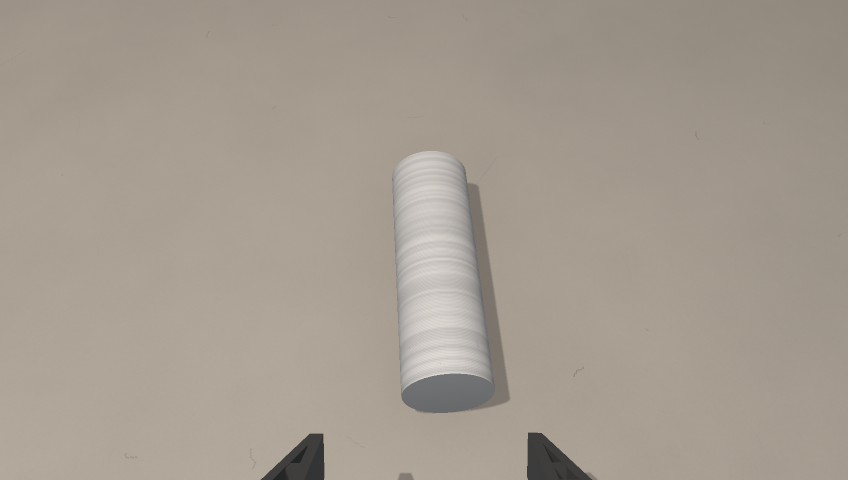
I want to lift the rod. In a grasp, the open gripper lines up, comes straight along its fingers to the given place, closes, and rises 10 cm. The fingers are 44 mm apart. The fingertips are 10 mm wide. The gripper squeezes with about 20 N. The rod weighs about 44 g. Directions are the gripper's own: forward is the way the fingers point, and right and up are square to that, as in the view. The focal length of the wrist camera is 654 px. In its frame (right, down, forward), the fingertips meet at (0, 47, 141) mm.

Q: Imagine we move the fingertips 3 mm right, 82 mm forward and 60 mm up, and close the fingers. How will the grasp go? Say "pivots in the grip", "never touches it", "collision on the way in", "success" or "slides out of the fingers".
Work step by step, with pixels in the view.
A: Open fingertips: (365, 165) and (499, 165)
Their height above the table: 36 mm
Way in: clear.
Between the pads: nothing. They close 7 mm to the side of it.
Answer: never touches it

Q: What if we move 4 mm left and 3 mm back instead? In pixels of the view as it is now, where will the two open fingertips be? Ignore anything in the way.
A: (301, 461) and (508, 460)

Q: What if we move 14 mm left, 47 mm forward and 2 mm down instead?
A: (299, 388) and (452, 388)

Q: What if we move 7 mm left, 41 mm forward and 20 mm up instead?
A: (320, 317) and (481, 316)
